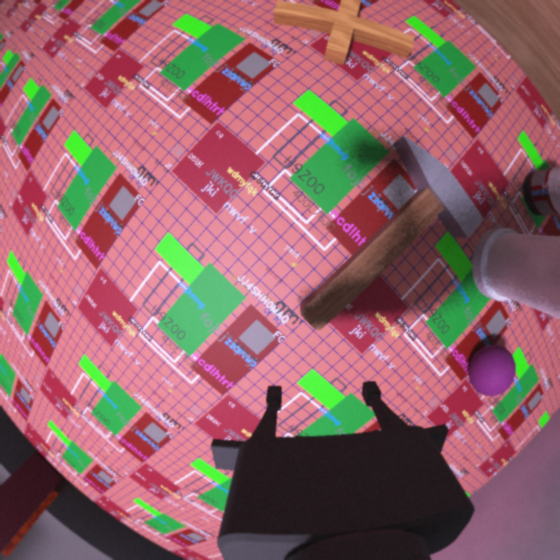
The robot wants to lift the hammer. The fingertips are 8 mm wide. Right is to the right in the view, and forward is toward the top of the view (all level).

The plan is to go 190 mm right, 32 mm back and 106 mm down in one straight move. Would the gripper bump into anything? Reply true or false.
true
